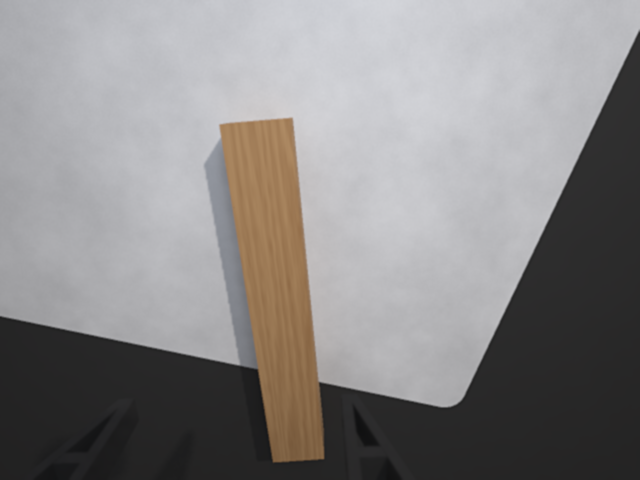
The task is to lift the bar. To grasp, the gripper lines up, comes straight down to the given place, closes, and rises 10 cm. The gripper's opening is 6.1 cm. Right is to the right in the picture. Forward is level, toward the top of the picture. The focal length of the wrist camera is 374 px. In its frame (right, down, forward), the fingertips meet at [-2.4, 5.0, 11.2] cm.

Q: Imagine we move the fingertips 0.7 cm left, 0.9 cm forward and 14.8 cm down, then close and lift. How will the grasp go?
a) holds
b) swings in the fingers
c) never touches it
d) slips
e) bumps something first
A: c

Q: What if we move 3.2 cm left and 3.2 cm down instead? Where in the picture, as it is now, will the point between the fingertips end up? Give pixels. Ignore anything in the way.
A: [169, 344]

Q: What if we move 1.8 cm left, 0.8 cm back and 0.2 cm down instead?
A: [183, 421]
